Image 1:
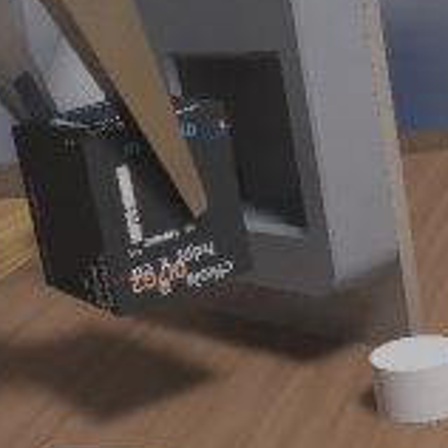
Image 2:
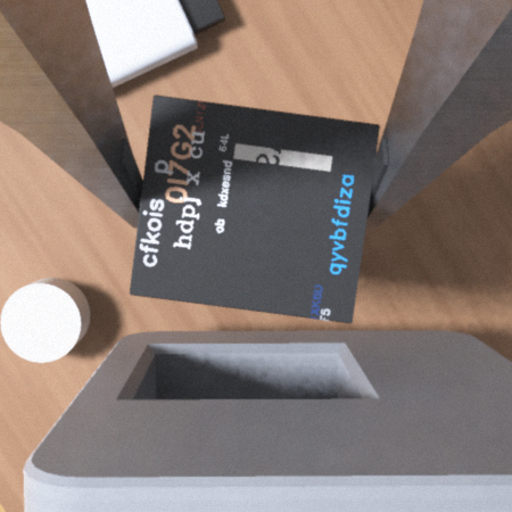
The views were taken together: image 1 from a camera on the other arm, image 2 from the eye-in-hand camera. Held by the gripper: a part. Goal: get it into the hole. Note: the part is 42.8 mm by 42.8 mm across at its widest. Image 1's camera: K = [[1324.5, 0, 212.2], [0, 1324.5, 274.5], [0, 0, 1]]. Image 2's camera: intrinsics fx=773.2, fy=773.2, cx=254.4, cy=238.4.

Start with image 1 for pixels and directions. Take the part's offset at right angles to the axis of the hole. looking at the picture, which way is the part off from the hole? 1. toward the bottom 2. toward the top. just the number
1
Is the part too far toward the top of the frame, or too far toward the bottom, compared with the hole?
Too far toward the bottom
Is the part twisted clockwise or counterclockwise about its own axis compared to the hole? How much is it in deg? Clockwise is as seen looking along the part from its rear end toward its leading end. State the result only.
1° clockwise
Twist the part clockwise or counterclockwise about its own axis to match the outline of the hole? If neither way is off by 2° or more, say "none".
none
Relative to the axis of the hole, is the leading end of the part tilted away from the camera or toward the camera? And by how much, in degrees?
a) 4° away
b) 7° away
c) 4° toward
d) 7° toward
d
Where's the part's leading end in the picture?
(195,177)
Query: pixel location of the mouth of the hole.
(234,143)
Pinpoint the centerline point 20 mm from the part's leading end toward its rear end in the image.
(127,198)
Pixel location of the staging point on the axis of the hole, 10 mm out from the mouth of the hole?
(204,153)
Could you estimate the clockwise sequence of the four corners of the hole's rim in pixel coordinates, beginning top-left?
(169,60), (274,59), (303,231), (198,216)
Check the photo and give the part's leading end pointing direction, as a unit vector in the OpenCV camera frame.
[0.84, -0.30, 0.45]
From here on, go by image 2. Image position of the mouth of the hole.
(247,367)
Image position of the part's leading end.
(242,294)
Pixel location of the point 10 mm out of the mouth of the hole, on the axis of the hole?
(247,320)
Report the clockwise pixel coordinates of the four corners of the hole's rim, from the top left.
(155,345), (338,344), (367,395), (128,396)
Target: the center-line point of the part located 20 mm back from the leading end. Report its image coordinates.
(254,203)
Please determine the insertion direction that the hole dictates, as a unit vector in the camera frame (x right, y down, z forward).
[0.00, 1.00, 0.08]
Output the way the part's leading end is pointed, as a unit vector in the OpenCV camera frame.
[-0.13, 0.99, 0.07]
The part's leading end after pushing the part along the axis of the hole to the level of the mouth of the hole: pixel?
(242,361)
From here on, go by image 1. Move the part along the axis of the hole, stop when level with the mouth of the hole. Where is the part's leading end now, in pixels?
(239,161)
